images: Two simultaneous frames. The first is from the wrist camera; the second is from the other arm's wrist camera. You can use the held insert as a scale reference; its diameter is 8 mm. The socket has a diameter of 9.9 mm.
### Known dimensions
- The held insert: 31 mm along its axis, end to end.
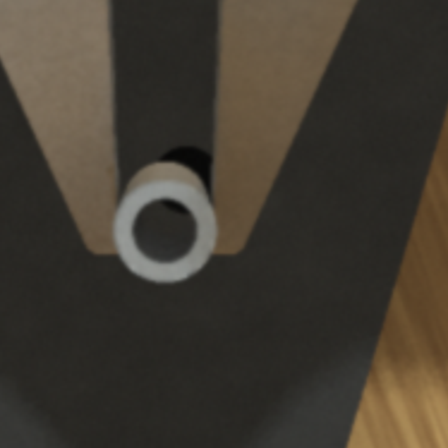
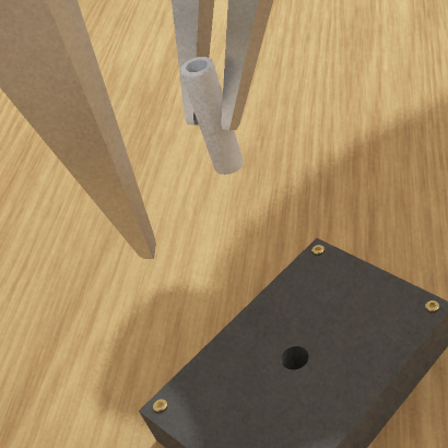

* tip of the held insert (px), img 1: (165, 204)
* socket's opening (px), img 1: (186, 180)
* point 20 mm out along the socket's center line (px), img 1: (188, 183)
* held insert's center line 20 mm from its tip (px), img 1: (165, 220)
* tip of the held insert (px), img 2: (228, 164)
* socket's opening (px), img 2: (294, 357)
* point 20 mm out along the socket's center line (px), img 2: (284, 322)
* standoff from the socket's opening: 87 mm
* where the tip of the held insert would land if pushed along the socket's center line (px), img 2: (286, 356)
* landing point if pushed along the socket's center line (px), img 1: (165, 181)

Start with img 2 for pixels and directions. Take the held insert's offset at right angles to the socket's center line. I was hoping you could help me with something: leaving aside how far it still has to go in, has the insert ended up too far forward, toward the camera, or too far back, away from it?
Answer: back

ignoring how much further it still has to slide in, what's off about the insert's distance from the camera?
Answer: it's too far

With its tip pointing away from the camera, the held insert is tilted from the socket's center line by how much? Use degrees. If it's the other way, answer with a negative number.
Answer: 1.2

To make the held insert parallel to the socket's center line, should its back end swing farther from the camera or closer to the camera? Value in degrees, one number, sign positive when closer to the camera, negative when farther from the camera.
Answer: -1.2
